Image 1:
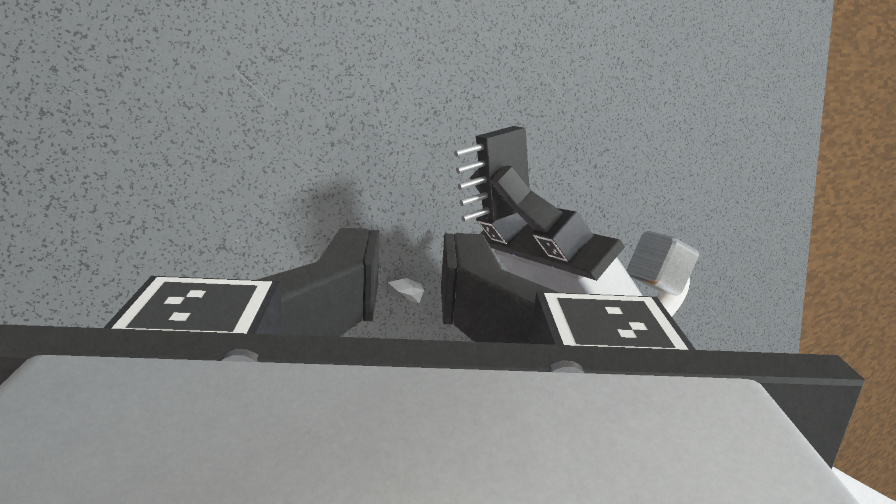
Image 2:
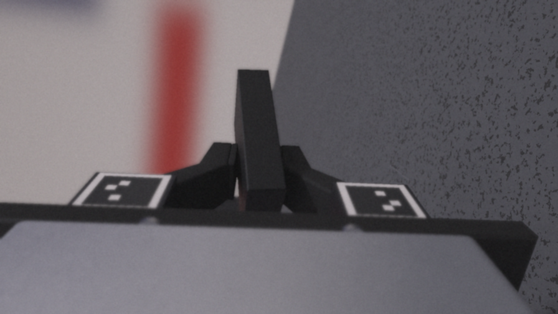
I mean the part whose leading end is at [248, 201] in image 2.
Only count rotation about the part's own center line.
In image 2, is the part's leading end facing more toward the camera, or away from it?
Away
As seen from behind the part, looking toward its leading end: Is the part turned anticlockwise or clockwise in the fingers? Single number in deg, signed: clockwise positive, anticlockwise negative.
-7
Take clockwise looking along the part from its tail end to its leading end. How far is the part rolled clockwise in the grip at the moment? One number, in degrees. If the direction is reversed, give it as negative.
-7
